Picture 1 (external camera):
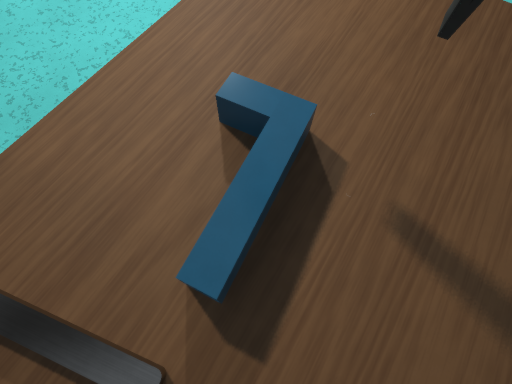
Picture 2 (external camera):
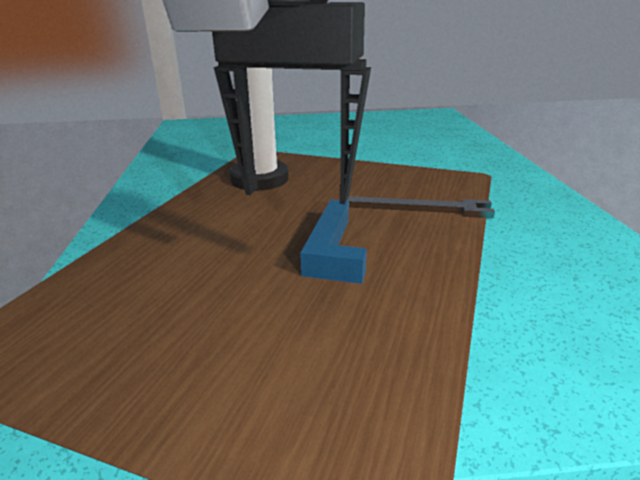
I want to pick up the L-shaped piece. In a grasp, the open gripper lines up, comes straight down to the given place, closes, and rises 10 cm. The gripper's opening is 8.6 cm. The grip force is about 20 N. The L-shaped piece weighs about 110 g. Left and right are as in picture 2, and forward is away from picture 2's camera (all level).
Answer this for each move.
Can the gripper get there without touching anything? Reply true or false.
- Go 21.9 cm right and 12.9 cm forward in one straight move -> true
